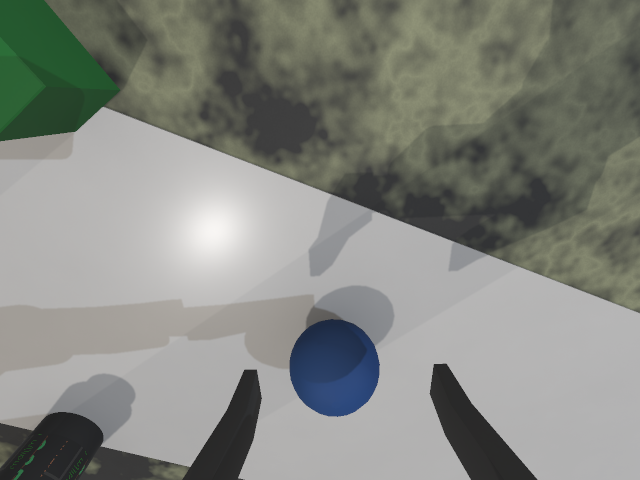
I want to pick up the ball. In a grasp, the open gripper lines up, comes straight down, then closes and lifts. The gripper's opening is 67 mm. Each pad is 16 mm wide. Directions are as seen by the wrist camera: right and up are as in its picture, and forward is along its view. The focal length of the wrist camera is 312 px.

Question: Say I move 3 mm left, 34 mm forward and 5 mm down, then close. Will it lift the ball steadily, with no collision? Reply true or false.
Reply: true
